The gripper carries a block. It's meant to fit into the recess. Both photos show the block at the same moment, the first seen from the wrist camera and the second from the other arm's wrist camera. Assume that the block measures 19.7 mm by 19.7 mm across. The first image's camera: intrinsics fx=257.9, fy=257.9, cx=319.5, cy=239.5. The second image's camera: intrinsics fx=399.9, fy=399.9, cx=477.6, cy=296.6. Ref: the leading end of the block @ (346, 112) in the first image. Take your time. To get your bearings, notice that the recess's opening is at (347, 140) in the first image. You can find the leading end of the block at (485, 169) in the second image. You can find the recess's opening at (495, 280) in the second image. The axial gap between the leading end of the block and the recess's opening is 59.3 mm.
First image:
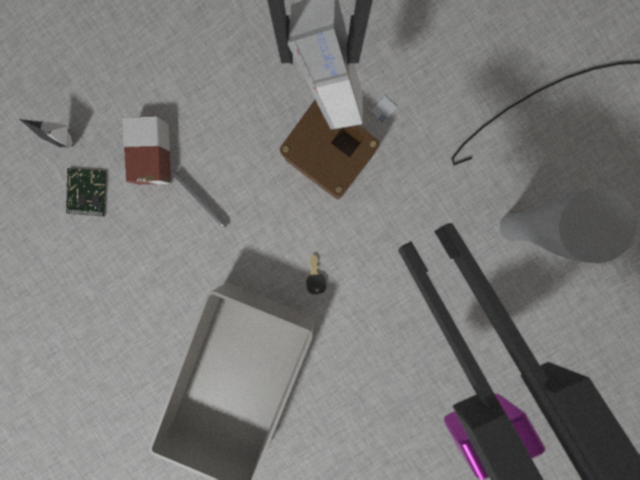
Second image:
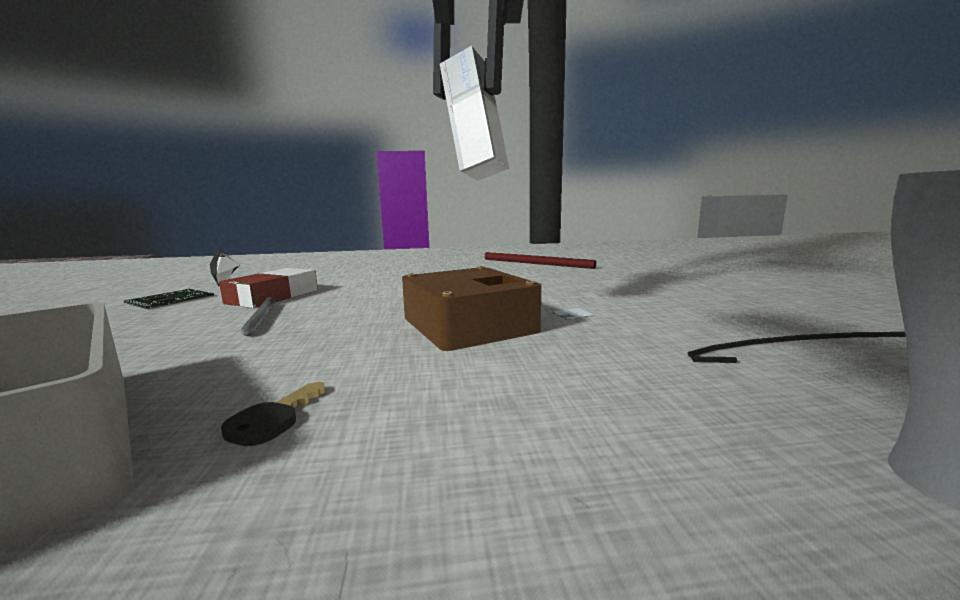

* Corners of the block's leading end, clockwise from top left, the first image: (332, 101), (362, 95), (362, 124), (330, 129)
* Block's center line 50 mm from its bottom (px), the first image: (319, 39)
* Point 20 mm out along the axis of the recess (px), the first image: (349, 131)
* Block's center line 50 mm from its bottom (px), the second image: (468, 82)
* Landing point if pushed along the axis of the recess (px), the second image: (486, 280)
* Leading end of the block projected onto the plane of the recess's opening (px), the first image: (342, 143)

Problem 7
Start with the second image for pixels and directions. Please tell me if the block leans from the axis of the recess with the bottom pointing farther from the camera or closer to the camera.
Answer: Closer

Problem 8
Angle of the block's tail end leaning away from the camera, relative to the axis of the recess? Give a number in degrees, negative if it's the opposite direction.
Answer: +20

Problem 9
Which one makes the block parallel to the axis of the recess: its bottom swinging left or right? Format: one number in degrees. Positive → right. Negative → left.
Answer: -10

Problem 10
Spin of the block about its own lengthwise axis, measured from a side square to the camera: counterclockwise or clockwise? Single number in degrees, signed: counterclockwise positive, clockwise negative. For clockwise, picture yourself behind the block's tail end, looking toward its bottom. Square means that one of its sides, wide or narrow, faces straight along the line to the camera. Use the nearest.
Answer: -23

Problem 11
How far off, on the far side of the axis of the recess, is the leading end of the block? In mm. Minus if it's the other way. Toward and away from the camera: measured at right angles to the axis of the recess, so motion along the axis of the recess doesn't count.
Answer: -0.3

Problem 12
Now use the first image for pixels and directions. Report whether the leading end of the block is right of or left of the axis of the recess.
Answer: Left

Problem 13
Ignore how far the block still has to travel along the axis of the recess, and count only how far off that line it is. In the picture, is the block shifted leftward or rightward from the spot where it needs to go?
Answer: It's shifted leftward.
